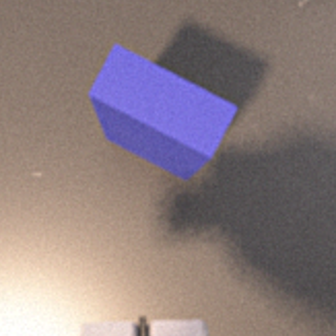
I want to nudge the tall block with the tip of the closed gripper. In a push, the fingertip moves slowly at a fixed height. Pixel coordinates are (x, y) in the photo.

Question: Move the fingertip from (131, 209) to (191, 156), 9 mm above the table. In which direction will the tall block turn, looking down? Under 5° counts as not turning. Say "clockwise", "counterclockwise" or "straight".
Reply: counterclockwise
